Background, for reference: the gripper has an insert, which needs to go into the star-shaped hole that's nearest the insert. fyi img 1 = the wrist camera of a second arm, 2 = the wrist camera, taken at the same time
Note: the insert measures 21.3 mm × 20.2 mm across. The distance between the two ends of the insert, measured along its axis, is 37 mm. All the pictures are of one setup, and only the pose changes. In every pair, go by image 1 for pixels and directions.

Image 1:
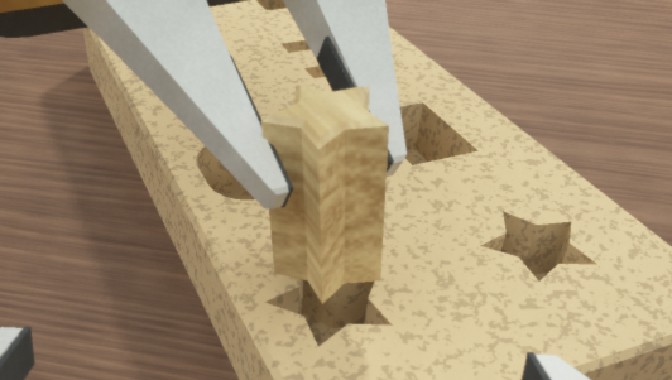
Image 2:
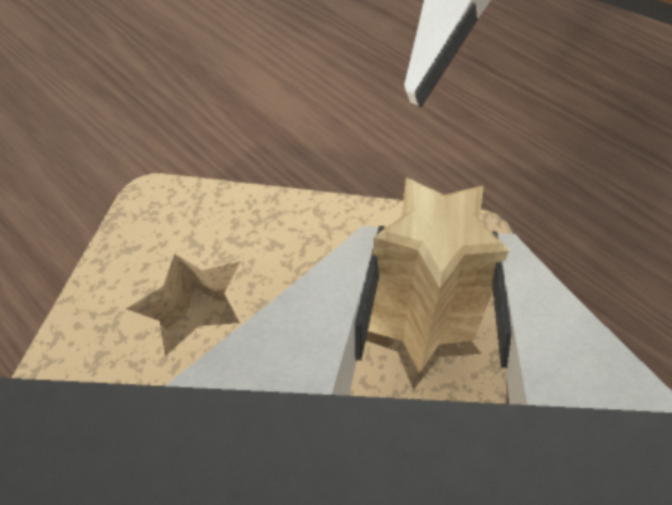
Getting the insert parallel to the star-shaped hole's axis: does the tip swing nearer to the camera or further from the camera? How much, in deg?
nearer, 2.3°
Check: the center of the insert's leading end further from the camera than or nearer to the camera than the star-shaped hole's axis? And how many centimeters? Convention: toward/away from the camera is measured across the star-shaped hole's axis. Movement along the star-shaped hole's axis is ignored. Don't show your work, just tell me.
further, 0.2 cm
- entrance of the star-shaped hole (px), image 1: (331, 299)
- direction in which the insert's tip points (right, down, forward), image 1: [0.06, 0.71, 0.70]

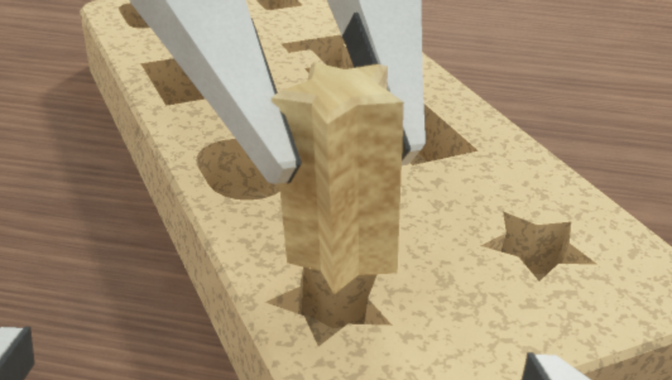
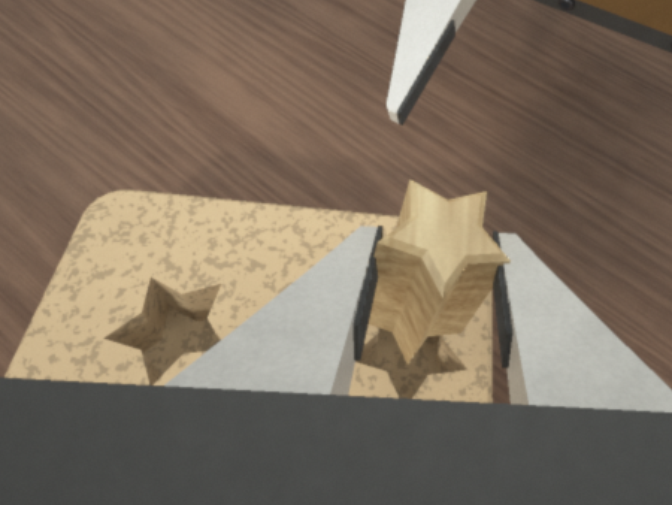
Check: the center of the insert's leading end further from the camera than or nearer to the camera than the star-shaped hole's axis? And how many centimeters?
nearer, 0.2 cm
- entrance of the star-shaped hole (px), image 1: (331, 299)
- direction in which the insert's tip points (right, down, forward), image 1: [0.08, 0.73, 0.67]

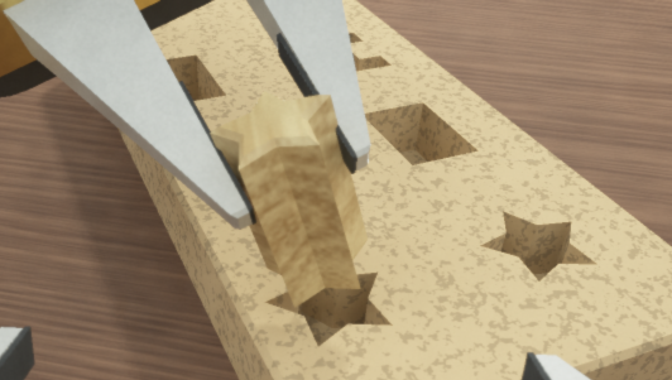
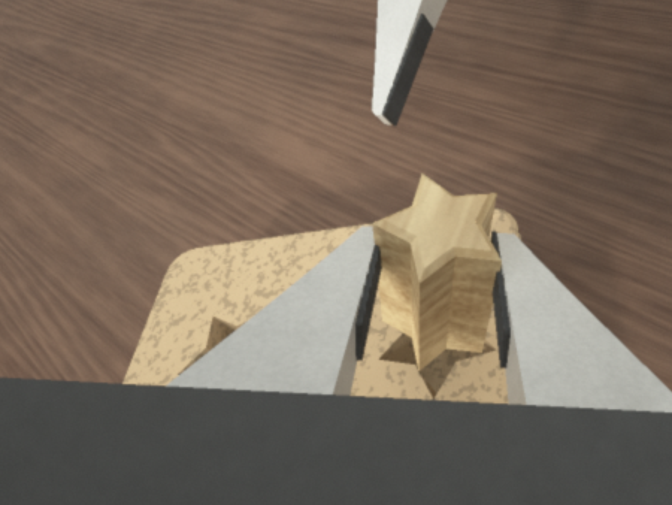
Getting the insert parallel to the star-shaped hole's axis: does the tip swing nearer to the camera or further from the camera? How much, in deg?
nearer, 7.6°
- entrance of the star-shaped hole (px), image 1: (331, 299)
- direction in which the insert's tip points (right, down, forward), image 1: [0.27, 0.63, 0.72]

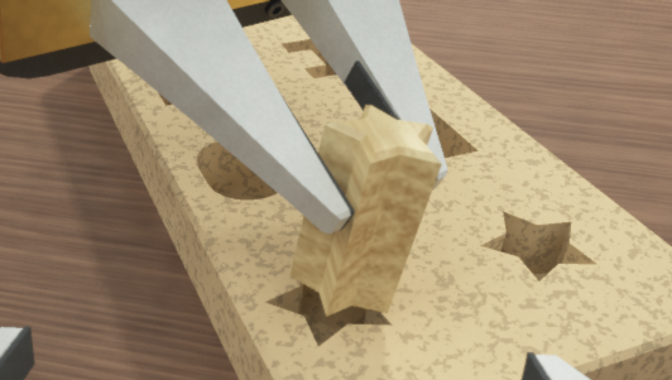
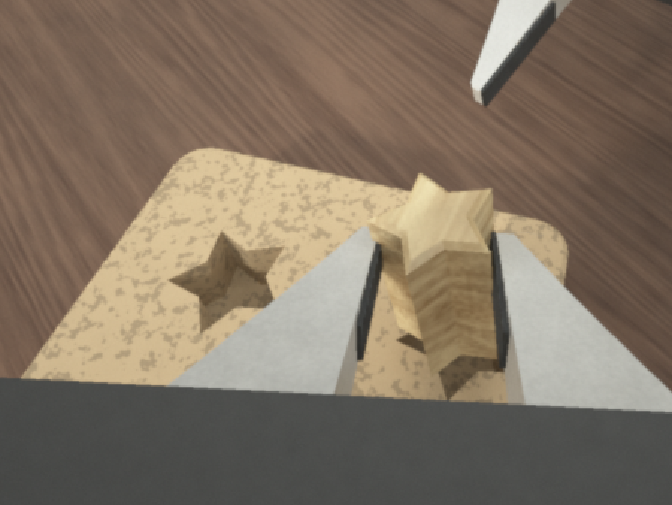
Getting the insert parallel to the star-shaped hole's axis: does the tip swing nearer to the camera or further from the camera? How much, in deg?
further, 2.4°
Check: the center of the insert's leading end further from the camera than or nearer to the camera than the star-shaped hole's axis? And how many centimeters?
further, 0.1 cm
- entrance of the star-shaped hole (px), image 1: (331, 299)
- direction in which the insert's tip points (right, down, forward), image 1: [-0.16, 0.74, 0.66]

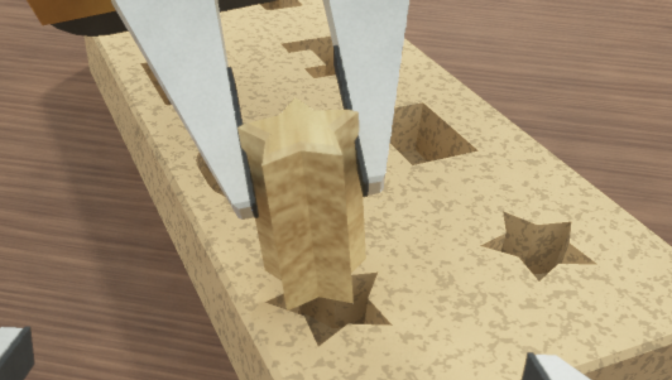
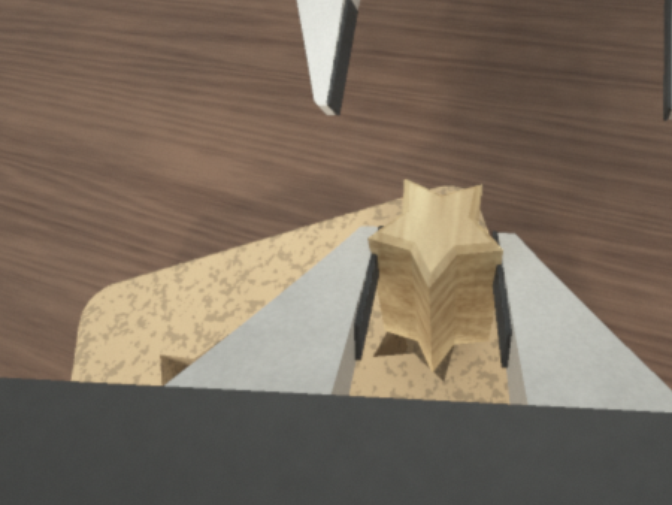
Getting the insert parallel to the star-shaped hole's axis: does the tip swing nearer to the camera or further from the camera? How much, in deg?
nearer, 3.5°
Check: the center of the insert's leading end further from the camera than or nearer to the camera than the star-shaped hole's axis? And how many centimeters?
further, 0.2 cm
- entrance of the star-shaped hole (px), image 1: (331, 299)
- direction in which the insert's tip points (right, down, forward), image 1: [0.13, 0.69, 0.71]
